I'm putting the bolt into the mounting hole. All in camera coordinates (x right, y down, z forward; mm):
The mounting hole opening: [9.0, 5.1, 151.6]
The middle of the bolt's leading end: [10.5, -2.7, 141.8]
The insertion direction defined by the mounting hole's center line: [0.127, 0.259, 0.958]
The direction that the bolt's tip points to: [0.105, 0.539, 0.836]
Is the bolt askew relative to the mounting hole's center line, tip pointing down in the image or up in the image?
Down
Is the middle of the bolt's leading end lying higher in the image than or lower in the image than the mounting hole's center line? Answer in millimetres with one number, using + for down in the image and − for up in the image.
-5.0
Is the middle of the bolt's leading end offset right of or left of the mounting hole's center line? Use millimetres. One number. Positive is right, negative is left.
3.0
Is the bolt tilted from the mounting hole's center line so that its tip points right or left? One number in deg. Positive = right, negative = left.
-1
